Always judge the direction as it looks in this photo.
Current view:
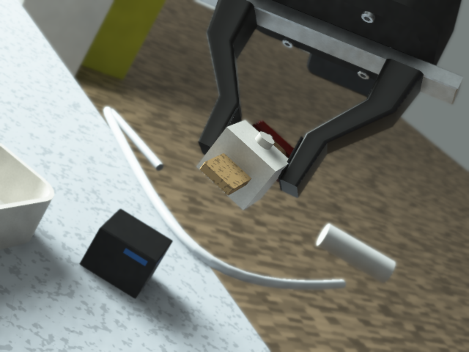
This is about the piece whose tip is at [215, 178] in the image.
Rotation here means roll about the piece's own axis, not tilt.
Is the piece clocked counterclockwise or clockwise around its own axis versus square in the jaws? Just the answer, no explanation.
clockwise
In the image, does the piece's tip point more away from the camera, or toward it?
toward
